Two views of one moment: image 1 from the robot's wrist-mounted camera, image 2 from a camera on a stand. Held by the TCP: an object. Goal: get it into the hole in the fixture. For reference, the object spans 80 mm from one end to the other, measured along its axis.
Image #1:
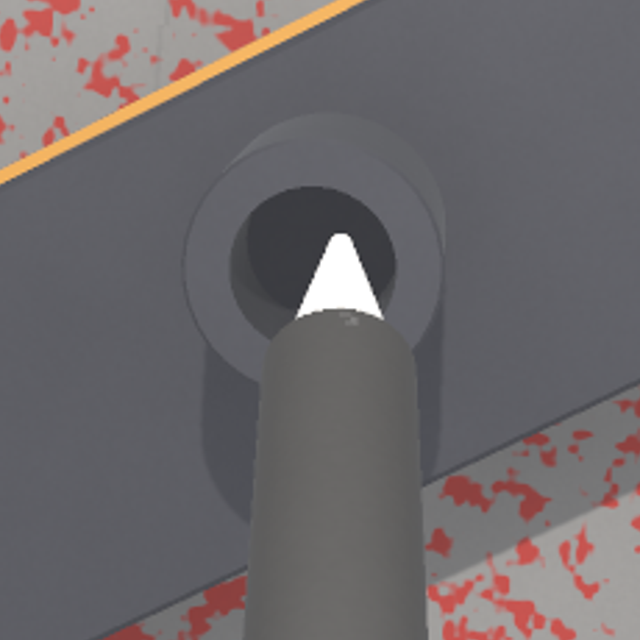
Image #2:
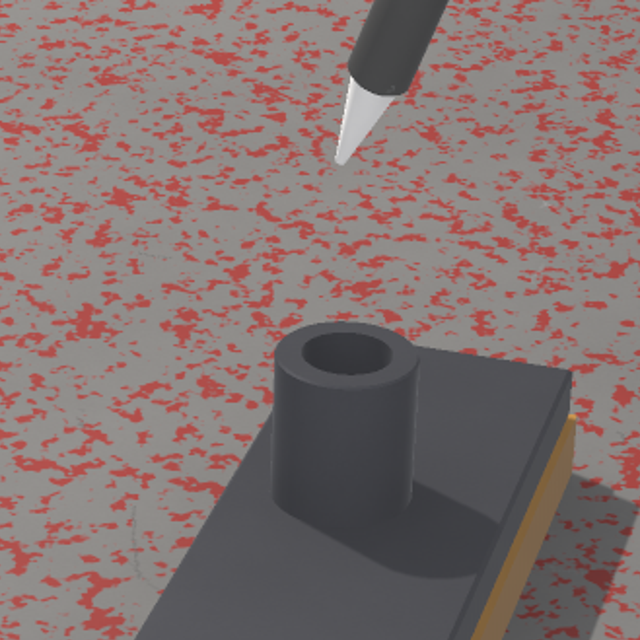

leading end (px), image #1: (340, 243)
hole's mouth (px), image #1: (312, 269)
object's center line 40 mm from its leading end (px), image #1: (336, 552)
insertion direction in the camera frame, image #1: [0.07, -0.13, 0.99]
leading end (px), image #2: (340, 161)
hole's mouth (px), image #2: (347, 353)
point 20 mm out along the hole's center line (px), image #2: (352, 248)
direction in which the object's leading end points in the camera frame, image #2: [-0.34, 0.68, 0.66]
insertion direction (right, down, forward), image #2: [-0.04, 0.85, 0.52]
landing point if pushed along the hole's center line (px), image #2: (332, 331)
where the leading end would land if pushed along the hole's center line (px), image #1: (358, 193)

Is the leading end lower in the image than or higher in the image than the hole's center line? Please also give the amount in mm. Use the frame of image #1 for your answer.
higher, 7.3 mm

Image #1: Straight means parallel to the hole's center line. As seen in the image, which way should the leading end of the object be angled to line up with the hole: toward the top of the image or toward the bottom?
bottom

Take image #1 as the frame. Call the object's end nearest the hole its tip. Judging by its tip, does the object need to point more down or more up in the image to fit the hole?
down

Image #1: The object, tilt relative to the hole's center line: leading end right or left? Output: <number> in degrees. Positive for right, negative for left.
-2.4

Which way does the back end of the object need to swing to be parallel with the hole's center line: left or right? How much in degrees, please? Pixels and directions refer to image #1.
left, 2.4 deg

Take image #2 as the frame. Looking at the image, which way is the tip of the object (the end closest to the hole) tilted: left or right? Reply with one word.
left

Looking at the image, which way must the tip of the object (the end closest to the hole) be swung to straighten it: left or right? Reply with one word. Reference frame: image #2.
right
